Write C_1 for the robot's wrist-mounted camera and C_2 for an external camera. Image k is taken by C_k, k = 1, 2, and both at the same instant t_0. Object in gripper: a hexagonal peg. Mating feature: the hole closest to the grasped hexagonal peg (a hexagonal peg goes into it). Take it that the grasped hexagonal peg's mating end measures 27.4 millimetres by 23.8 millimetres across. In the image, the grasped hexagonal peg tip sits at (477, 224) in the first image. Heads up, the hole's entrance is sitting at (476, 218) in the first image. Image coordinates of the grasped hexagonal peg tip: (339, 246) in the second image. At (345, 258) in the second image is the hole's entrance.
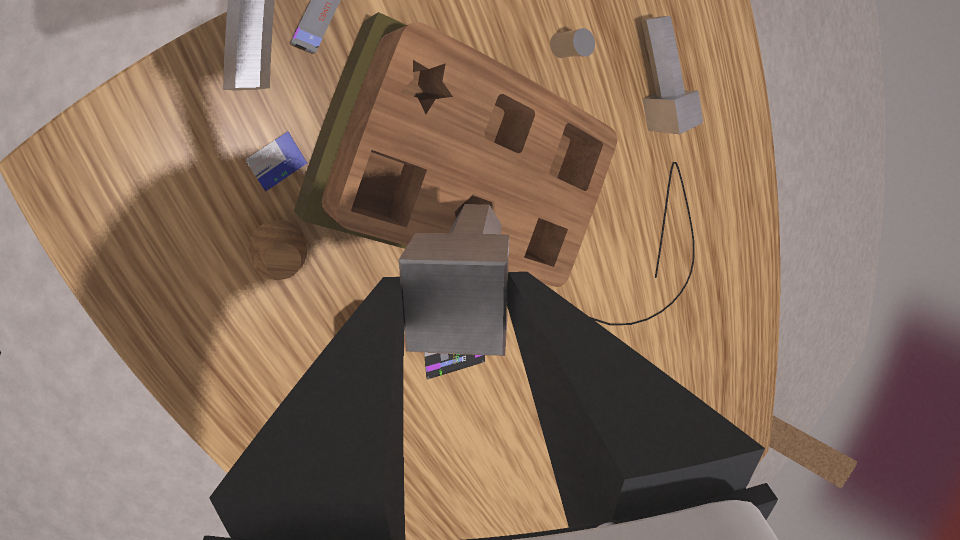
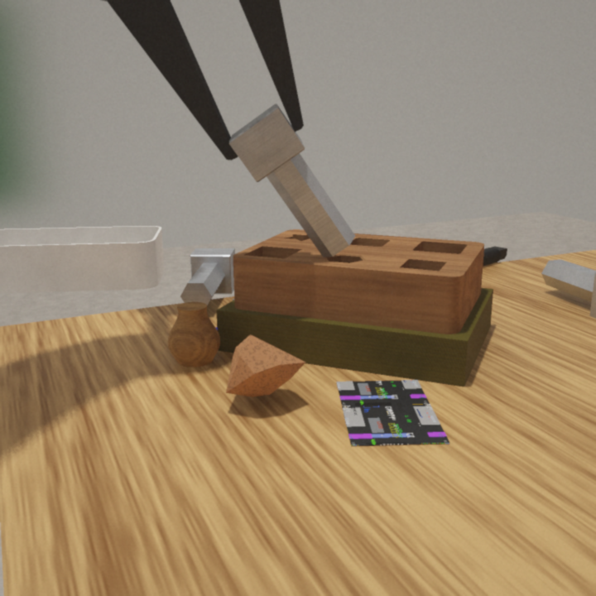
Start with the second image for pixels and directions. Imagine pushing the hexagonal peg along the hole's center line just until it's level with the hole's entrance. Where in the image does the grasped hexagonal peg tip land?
(339, 258)
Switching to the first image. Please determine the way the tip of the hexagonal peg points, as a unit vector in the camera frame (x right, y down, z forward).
[0.08, -0.38, 0.92]
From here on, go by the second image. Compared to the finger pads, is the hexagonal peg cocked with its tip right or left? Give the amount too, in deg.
11° right
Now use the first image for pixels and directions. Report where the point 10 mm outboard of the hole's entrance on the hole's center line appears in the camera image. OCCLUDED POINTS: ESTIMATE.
(484, 222)
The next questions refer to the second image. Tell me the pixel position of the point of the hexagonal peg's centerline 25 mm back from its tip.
(319, 218)
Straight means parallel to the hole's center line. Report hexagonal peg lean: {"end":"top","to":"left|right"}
{"end":"top","to":"left"}
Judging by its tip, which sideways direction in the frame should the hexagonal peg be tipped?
Left
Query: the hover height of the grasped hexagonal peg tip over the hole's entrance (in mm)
9
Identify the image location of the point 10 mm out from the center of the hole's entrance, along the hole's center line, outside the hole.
(345, 244)
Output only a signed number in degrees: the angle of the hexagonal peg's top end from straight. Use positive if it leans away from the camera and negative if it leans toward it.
-7
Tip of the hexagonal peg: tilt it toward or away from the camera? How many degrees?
Toward, 7°
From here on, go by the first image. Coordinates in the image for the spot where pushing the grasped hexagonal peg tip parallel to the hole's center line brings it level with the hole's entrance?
(469, 221)
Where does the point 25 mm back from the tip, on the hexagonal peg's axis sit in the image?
(473, 239)
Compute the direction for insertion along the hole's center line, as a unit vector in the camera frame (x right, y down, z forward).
[-0.49, -0.28, 0.82]
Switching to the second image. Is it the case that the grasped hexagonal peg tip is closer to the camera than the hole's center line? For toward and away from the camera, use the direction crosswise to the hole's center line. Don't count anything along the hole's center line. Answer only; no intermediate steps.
Yes
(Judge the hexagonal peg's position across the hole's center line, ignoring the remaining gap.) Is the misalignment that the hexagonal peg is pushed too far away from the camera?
No
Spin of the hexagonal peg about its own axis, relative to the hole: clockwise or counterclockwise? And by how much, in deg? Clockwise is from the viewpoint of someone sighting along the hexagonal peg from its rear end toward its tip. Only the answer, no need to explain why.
24° counterclockwise
